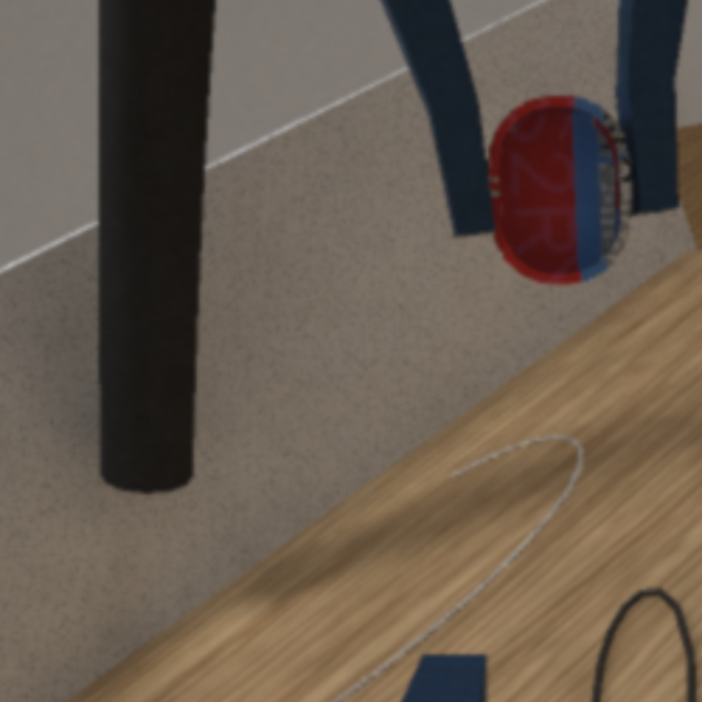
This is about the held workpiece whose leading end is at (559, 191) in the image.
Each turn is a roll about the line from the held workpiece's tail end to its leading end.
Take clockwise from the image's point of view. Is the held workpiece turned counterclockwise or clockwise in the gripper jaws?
Clockwise

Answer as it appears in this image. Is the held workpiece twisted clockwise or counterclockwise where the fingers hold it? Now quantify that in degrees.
4° clockwise

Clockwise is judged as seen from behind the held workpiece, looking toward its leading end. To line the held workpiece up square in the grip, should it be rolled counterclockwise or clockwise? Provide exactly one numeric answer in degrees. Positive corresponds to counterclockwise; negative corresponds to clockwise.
-4
